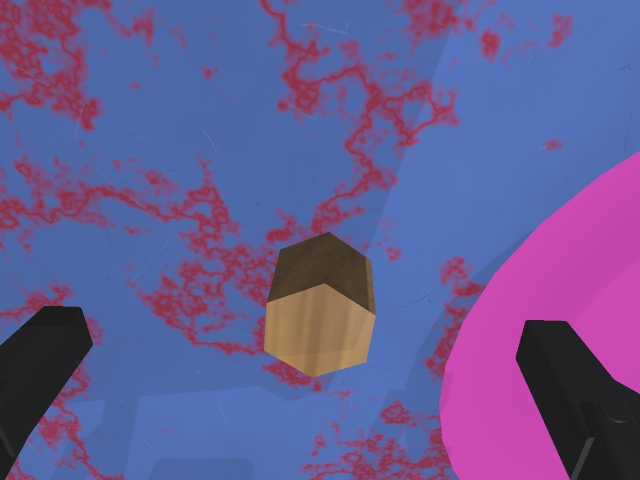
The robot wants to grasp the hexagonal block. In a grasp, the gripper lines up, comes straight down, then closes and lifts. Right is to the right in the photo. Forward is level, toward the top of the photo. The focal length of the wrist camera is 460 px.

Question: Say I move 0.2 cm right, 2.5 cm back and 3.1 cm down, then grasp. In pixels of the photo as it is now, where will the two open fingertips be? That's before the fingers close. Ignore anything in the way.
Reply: [155, 324] and [477, 333]

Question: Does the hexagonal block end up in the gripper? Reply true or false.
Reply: true

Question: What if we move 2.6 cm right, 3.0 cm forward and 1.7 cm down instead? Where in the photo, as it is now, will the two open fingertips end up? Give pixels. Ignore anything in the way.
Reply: [193, 193] and [634, 201]
